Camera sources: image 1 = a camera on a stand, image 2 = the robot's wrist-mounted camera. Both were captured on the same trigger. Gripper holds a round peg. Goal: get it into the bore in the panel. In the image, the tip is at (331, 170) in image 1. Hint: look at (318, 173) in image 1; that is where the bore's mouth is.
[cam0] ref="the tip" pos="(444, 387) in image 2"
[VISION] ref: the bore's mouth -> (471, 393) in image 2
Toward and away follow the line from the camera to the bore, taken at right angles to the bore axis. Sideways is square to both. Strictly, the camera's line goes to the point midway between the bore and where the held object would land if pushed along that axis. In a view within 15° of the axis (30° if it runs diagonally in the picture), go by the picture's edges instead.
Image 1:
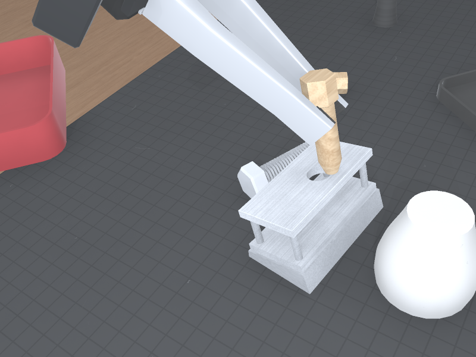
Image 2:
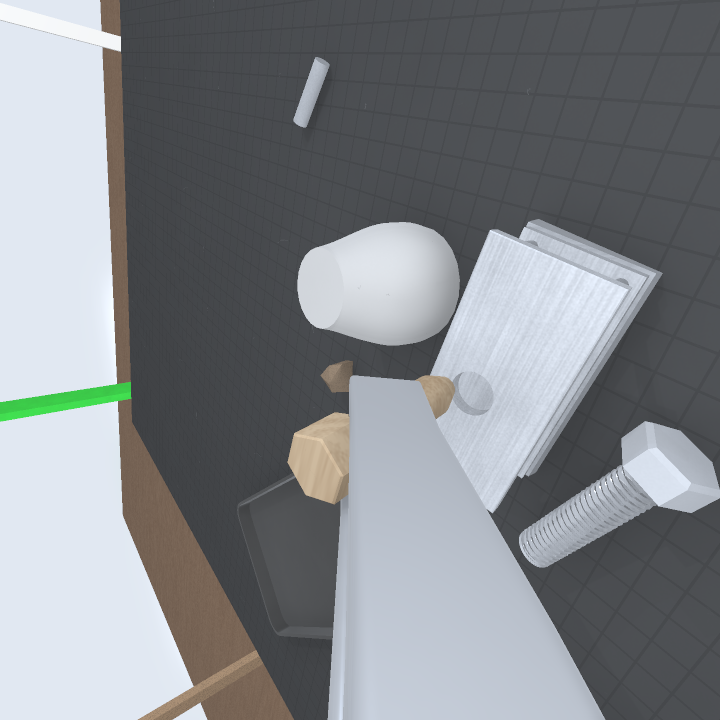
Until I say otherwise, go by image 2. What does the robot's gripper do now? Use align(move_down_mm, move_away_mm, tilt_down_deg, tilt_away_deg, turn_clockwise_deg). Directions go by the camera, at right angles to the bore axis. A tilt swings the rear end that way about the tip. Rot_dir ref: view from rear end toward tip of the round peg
align(6.8, -6.2, -1, -1, 0)
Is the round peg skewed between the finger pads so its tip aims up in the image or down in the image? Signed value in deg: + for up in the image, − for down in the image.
2
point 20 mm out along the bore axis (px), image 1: (314, 148)
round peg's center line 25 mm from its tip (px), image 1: (326, 137)
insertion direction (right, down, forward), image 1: [0.25, 0.80, 0.55]
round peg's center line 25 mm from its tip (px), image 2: (404, 412)
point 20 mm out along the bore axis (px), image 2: (443, 412)
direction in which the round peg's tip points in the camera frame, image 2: [0.64, -0.27, 0.72]
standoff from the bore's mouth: 0.0030 m
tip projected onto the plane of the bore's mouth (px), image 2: (448, 385)
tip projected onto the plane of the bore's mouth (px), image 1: (332, 174)
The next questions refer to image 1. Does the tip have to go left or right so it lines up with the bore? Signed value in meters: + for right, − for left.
-0.0083
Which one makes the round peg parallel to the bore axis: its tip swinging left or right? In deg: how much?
1° right
